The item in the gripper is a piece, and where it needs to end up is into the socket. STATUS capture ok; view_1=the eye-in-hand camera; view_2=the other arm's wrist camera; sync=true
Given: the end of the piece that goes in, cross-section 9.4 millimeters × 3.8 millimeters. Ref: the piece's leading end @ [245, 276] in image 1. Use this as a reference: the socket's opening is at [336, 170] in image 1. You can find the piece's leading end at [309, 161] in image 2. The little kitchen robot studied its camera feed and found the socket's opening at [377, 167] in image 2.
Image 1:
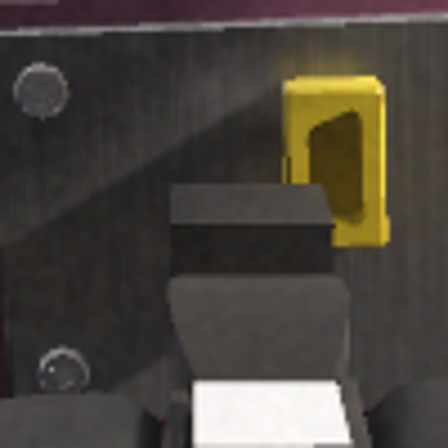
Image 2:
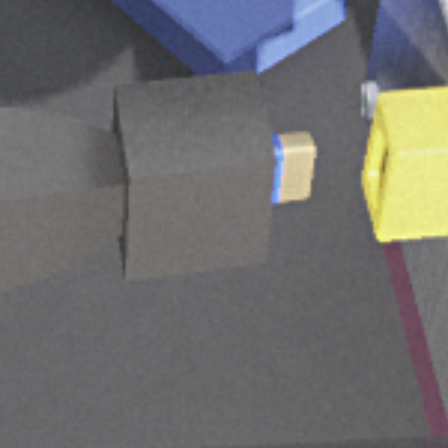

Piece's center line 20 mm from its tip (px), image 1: [251, 338]
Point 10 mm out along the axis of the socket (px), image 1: [341, 188]
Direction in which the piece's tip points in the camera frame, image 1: [-0.06, -0.33, 0.94]
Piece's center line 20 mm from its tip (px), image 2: [131, 183]
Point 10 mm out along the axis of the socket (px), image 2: [286, 175]
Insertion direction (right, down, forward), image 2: [0.96, -0.03, 0.29]
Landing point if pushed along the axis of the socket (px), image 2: [352, 157]
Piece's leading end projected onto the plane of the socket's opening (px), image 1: [245, 264]
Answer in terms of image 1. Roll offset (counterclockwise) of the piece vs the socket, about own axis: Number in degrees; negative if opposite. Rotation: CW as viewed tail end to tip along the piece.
-3
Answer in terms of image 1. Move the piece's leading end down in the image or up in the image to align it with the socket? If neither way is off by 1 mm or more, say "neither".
Up
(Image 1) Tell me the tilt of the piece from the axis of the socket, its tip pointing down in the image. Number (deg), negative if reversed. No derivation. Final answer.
-2
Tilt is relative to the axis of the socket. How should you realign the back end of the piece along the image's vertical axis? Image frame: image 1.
Tilt it up
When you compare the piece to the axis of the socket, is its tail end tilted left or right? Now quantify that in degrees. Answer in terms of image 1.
1° right
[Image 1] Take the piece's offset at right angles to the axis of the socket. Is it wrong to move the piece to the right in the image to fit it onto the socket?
No
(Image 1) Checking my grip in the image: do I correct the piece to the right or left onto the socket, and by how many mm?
Right, 8.3 mm
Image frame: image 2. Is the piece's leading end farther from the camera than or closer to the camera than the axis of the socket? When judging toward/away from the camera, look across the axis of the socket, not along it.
Farther
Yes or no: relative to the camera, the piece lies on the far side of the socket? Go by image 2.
Yes
